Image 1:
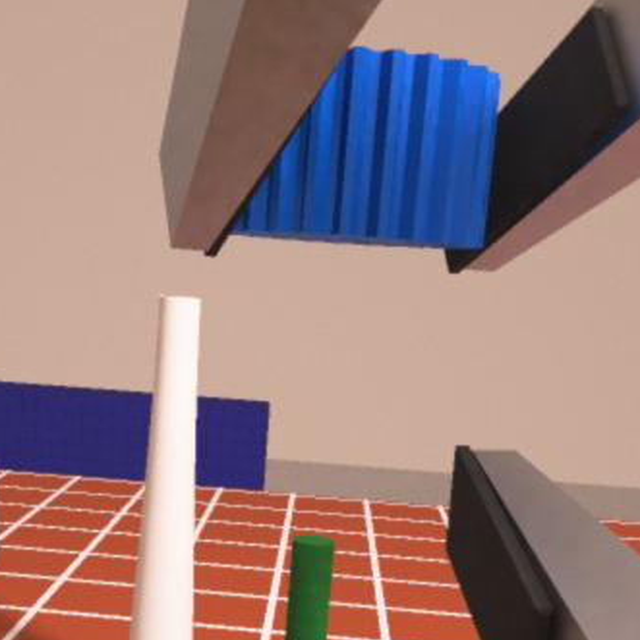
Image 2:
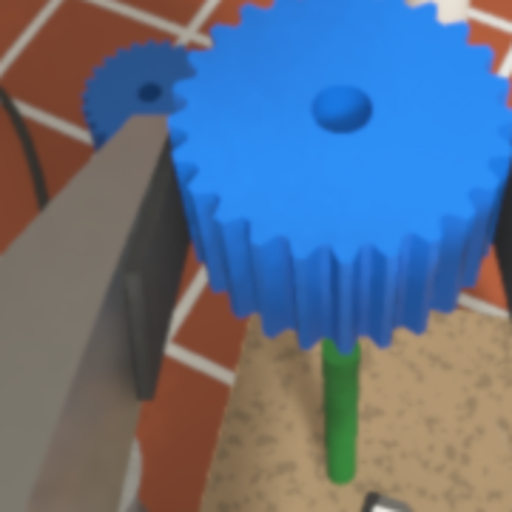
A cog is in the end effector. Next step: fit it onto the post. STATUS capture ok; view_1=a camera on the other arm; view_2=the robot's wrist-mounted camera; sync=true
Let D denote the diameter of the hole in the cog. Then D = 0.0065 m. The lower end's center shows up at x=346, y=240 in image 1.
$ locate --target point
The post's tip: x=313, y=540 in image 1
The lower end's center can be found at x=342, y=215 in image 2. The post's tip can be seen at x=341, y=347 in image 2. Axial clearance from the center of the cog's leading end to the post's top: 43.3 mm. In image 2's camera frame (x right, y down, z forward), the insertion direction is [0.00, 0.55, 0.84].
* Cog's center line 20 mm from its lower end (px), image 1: x=359, y=87
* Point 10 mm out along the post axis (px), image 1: x=319, y=473
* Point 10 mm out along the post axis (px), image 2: x=341, y=319
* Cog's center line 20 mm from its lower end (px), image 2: x=342, y=118
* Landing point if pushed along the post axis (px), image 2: x=341, y=358
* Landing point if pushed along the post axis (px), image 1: x=320, y=543
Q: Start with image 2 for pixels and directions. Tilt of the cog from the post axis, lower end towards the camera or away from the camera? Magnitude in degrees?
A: 0°
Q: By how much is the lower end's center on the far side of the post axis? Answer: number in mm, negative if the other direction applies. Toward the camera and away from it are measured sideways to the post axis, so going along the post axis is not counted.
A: -1.9
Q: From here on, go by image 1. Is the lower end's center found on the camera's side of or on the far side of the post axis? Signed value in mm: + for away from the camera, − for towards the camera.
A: -1.6
